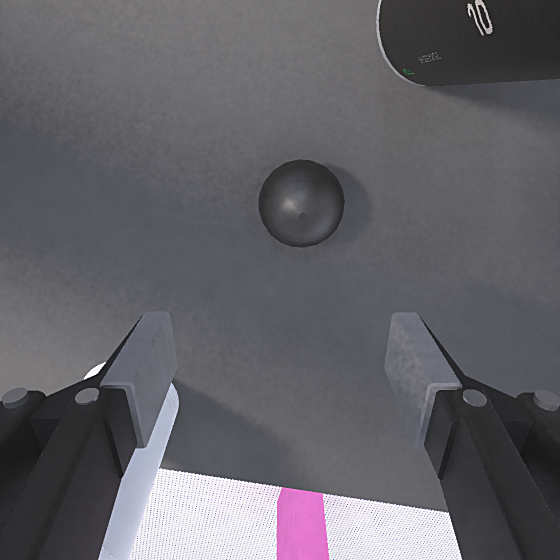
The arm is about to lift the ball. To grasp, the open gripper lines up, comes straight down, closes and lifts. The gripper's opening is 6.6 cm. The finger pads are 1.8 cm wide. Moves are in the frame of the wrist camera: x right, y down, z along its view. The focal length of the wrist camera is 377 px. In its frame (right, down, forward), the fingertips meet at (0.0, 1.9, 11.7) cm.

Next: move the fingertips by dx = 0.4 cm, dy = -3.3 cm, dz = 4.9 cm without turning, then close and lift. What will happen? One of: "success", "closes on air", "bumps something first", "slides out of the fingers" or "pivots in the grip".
slides out of the fingers

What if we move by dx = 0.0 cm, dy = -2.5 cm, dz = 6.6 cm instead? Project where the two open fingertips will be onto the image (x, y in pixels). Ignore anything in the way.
(212, 266) and (348, 266)

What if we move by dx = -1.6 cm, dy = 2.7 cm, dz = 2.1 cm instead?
(146, 406) and (327, 406)

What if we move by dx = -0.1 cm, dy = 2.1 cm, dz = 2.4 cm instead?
(190, 385) and (367, 386)

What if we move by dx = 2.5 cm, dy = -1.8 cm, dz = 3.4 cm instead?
(261, 283) and (425, 283)
